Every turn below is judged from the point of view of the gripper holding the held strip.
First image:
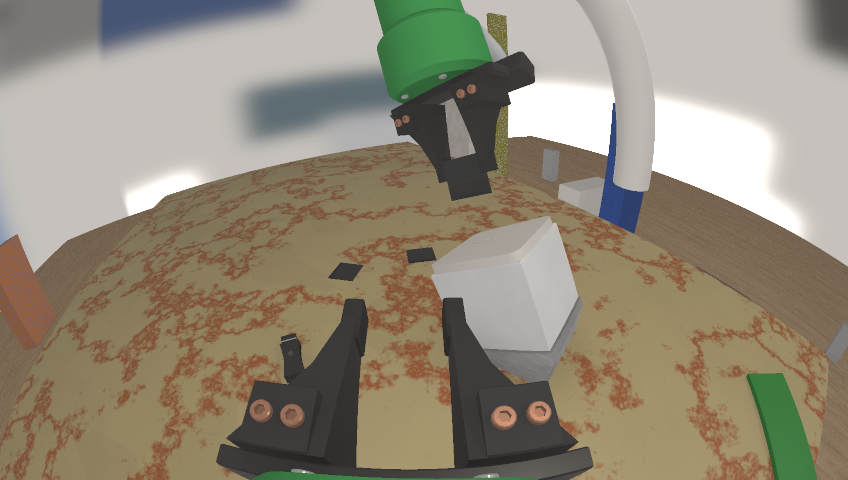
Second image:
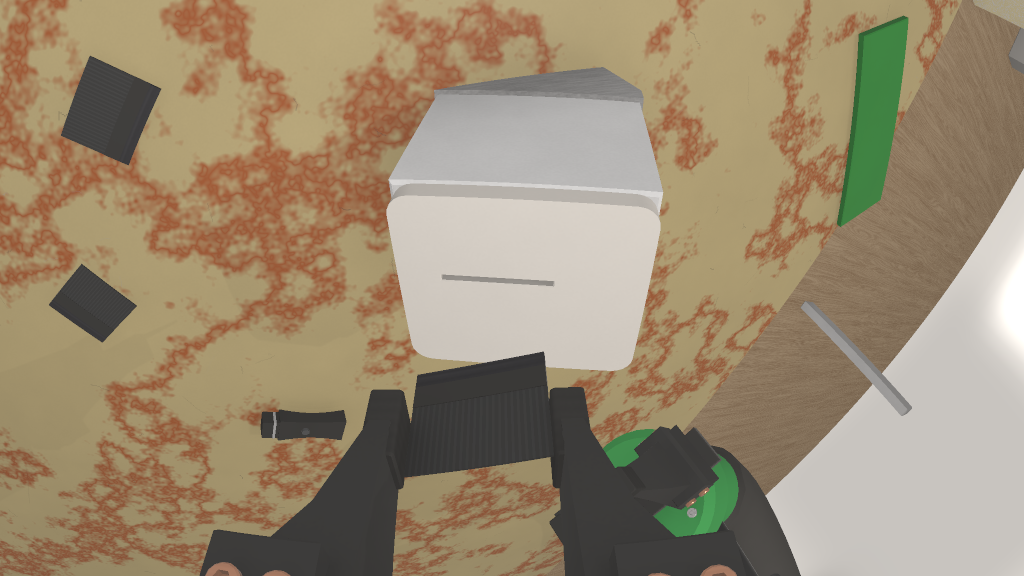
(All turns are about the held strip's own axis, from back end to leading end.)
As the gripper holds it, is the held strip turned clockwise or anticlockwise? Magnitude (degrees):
13° anticlockwise

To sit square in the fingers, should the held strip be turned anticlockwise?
no
